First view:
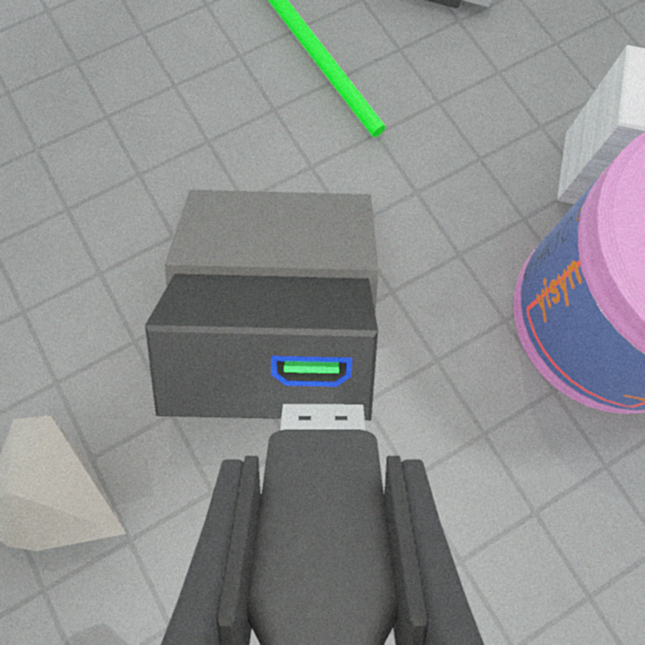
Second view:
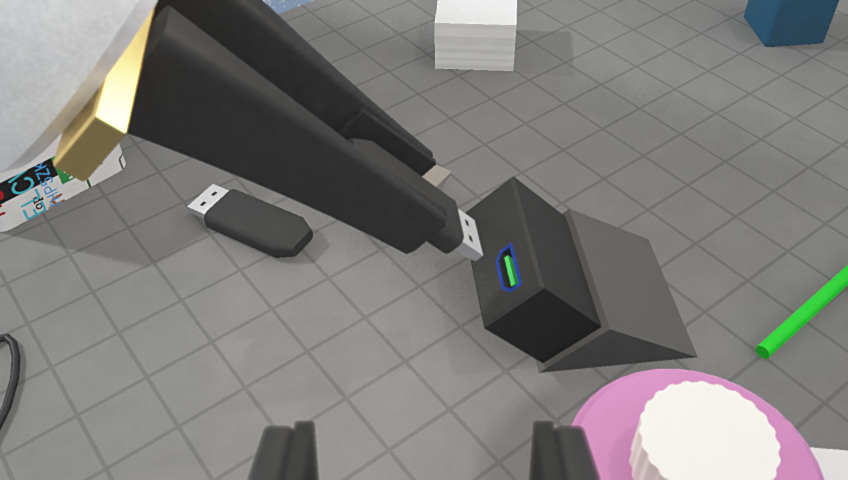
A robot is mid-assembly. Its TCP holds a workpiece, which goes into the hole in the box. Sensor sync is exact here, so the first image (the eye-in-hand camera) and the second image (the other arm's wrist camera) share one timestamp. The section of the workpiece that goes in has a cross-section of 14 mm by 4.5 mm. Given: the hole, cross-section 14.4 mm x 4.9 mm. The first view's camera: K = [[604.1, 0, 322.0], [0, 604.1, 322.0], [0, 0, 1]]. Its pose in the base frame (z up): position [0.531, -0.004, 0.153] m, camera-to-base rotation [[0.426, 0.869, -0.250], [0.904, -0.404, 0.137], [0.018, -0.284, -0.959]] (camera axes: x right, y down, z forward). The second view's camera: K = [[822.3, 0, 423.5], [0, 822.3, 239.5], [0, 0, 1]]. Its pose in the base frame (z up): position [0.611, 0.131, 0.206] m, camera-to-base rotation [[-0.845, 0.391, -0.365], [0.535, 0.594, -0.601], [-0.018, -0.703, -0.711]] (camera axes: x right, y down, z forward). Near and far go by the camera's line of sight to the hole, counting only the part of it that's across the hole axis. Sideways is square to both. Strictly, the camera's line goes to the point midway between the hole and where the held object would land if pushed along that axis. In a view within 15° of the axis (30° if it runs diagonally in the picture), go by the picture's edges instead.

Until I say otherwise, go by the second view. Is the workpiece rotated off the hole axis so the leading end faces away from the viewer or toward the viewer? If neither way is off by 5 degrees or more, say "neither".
neither

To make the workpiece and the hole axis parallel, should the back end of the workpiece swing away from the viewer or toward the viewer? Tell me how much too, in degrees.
0 degrees

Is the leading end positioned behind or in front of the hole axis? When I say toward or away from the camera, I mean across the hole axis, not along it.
in front

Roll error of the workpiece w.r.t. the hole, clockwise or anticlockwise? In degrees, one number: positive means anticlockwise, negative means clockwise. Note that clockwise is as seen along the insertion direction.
1

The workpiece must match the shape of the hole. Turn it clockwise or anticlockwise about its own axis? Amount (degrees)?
1 degree clockwise
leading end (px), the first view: (323, 414)
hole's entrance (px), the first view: (311, 371)
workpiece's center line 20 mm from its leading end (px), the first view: (322, 493)
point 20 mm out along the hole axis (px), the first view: (309, 430)
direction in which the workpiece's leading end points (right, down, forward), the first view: [0.00, -0.45, 0.89]
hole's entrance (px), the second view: (507, 269)
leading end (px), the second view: (473, 242)
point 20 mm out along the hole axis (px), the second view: (461, 237)
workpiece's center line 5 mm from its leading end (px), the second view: (460, 234)
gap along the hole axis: 18.1 mm
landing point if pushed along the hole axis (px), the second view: (515, 271)
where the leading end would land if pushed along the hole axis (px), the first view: (322, 362)
